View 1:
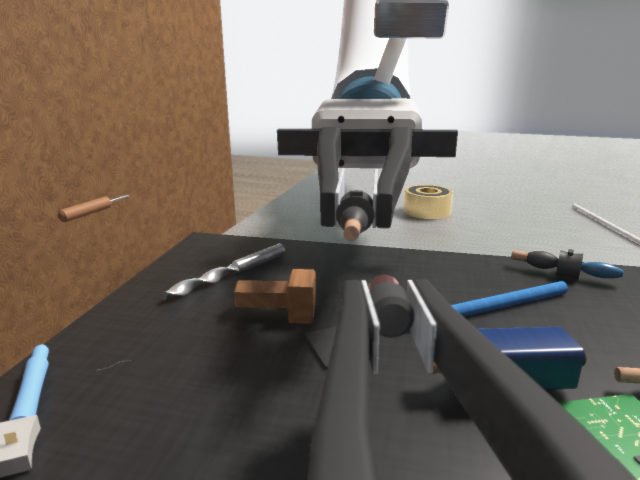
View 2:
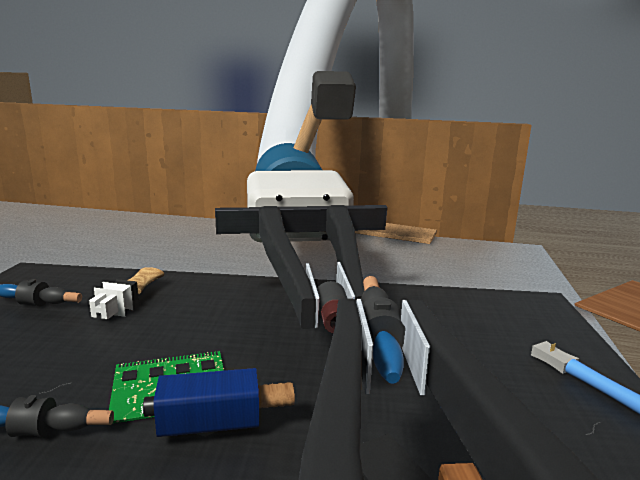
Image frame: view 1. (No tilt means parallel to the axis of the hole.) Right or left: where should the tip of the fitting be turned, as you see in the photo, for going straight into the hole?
right
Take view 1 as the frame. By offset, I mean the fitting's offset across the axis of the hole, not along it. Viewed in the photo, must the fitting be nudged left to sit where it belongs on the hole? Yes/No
No
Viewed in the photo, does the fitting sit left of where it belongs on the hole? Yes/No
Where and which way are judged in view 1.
Yes
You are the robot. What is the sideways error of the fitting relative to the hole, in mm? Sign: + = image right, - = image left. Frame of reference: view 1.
-6.9 mm
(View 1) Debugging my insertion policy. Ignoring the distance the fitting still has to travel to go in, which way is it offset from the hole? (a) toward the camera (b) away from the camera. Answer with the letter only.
a
